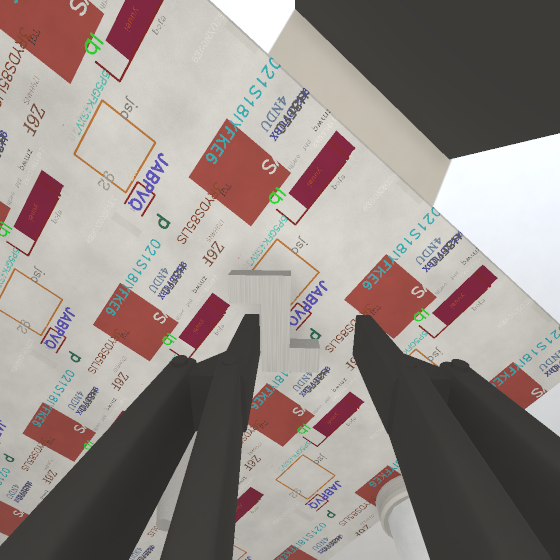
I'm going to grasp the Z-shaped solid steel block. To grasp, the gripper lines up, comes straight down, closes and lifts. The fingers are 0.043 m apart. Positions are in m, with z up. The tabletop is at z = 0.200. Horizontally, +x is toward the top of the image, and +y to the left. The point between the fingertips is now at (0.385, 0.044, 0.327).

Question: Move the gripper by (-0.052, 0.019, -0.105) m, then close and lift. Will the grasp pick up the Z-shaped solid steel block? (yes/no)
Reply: no

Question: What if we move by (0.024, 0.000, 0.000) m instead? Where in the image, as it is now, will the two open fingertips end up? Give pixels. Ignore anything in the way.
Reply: (258, 285) and (358, 286)

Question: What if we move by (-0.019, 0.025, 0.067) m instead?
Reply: (134, 534) and (309, 539)

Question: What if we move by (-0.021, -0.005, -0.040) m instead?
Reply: (275, 335) and (344, 335)

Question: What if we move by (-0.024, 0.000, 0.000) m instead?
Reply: (260, 379) and (350, 381)
